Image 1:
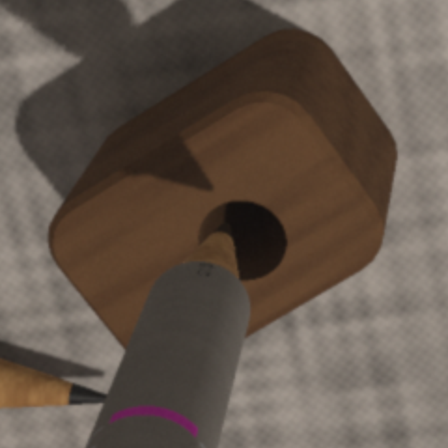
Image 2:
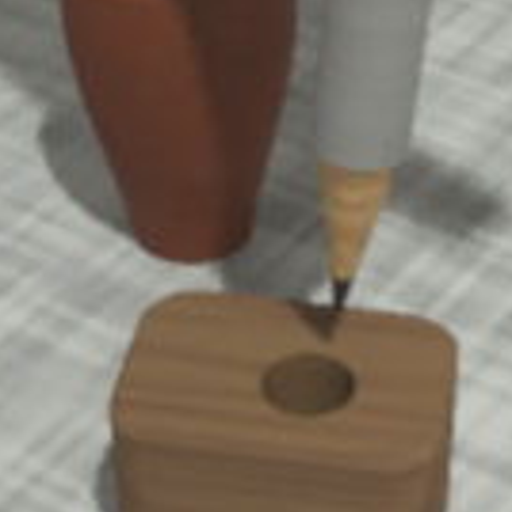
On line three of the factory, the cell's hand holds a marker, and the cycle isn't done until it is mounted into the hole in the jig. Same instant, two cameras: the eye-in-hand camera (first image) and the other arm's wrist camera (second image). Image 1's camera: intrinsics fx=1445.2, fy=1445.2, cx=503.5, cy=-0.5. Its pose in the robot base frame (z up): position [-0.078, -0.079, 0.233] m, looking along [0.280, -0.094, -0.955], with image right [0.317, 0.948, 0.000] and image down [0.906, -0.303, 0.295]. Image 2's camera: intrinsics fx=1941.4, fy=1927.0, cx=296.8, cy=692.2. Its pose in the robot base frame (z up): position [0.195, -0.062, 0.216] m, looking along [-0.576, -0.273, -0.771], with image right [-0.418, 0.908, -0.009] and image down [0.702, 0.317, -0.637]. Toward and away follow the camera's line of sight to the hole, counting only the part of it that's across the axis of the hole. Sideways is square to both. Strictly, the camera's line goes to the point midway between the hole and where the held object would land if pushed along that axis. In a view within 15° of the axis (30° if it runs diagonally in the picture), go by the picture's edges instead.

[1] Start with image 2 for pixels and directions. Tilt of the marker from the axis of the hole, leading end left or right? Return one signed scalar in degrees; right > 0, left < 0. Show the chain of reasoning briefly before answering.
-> Leading end at [338, 310]
30 mm back along its center line: [361, 126]
If it were straight, that would be at [339, 126]
The difference has a component of 21.9 px right
At about 7.8 px/mm, that's 21.9 / 7.8 = 2.8 mm
Its back end leans asin(2.8 / 30) = 5° that way, so its leading end points left
Answer: -5
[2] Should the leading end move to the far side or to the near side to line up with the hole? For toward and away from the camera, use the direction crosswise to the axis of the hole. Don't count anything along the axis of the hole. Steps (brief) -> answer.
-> Image 2: leading end at [338, 310], hole at [308, 384]
Image 1: leading end at [225, 226], hole at [242, 240]
Let g be the gap along the axis, d the offset away from image 2's camera, and s the offset to the right in image 2
s ≈ 4.2 mm
In image 2 it looks 10.4 mm out along the axis: 0.75 g + 0.66 d - 0.01 s = 10.4
In image 1 it looks -3.1 mm across the axis (right is positive): -0.9 d + 0.43 s = -3.1
Solving: g = 9.1 mm, d = 5.5 mm
Answer: Near side
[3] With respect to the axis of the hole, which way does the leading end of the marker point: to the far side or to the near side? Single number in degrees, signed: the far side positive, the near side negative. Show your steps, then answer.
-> If it were straight, the marker would be seen about 51° from end-on
It's seen about 52° from end-on
Its back end leans 52 - 51 = 1° to the far side, so its leading end points to the near side
Answer: -1
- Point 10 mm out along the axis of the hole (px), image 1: [230, 271]
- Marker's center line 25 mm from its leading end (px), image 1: [201, 299]
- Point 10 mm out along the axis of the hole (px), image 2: [307, 329]
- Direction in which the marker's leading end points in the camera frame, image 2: [-0.08, 0.64, 0.76]
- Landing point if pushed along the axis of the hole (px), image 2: [337, 359]
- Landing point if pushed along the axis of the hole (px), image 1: [236, 200]
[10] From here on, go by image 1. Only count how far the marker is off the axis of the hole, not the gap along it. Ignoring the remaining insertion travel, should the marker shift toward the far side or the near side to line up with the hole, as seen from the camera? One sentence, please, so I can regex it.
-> It should shift toward the far side.
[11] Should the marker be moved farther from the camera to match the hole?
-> Yes
